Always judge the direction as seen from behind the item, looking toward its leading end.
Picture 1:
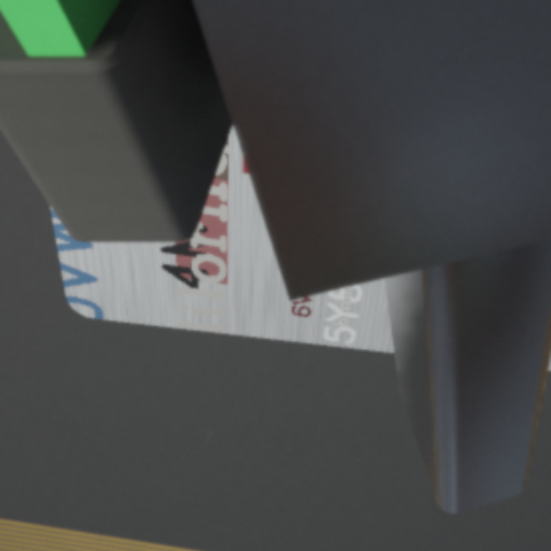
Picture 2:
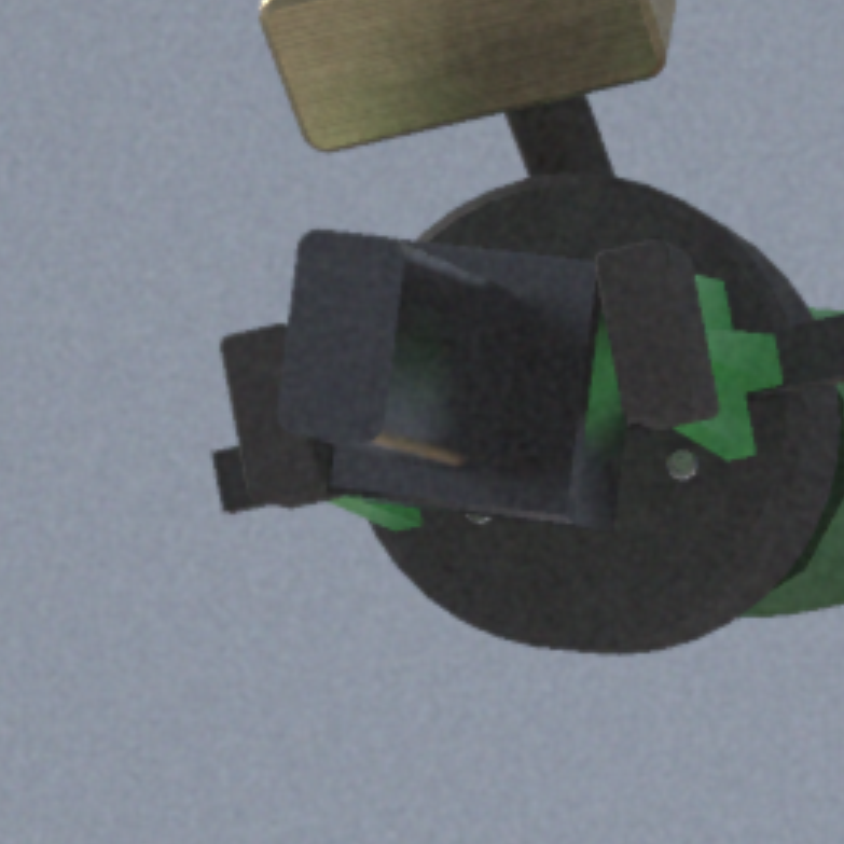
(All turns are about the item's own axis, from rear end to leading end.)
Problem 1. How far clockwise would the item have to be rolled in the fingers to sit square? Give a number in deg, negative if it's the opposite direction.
+19
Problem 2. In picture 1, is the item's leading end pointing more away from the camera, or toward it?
away
